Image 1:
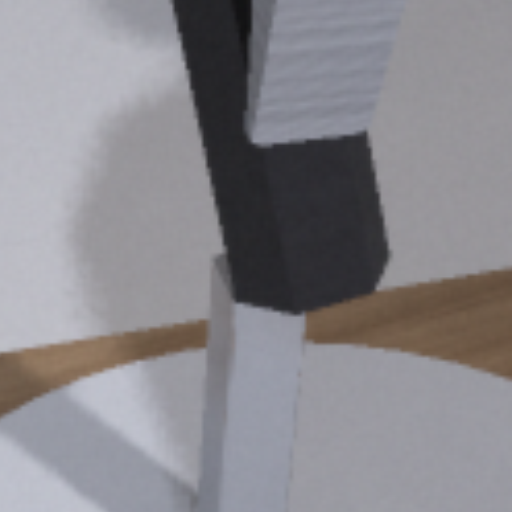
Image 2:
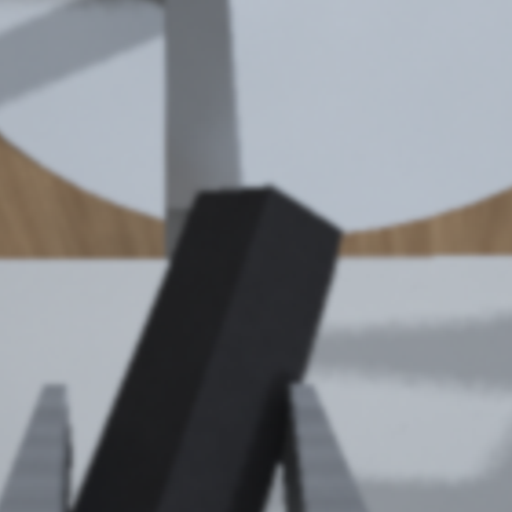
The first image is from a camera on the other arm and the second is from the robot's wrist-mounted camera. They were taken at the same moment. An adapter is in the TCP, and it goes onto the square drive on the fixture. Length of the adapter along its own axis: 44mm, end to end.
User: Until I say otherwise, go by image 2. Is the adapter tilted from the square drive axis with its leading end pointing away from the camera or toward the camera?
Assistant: toward

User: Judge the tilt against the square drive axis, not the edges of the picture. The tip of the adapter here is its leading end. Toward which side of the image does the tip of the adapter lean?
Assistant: Right

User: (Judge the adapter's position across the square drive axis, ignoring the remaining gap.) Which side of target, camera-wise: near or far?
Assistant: Near.

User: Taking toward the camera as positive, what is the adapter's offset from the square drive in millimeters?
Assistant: 3.7 mm

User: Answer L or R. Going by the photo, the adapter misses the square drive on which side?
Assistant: R
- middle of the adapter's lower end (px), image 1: (314, 281)
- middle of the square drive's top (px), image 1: (260, 273)
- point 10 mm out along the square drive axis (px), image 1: (264, 207)
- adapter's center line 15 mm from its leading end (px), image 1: (291, 164)
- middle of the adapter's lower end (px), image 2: (267, 232)
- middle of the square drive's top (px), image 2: (204, 234)
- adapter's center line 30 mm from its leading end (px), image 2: (185, 472)
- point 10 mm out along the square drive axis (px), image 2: (206, 301)
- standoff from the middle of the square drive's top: 3.4 mm
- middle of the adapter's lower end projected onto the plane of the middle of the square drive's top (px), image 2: (265, 210)
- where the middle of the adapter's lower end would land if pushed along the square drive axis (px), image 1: (312, 304)
